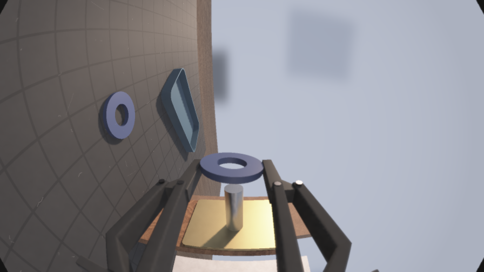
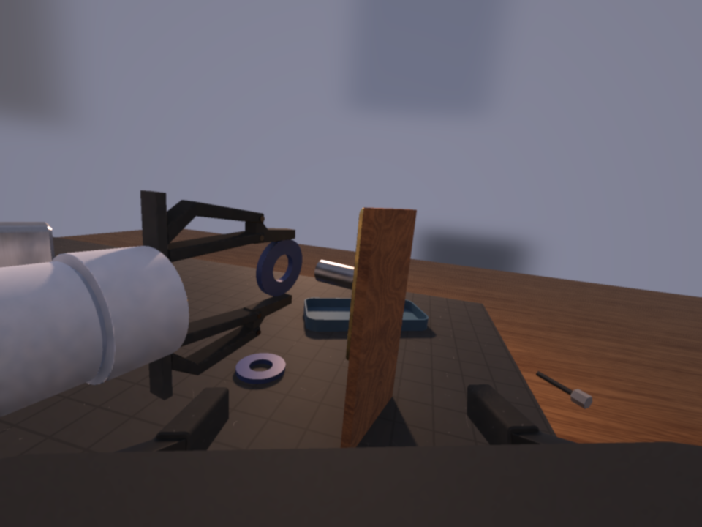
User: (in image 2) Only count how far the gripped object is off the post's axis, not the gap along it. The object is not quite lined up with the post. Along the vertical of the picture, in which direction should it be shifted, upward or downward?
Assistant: Upward

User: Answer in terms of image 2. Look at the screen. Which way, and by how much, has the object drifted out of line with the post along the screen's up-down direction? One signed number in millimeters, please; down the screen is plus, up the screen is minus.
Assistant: +5.7 mm

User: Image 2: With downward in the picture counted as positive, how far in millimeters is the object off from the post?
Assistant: +5.7 mm

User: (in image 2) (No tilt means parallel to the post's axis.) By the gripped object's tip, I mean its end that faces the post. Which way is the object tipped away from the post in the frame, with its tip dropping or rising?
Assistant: dropping

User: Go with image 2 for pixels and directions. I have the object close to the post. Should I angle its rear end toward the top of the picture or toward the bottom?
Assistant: Bottom

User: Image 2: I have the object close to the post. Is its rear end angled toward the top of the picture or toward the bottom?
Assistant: Top

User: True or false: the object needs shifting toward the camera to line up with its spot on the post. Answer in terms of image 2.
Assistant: False

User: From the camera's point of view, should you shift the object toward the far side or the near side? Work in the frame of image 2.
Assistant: The far side

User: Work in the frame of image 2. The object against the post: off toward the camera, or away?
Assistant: toward the camera
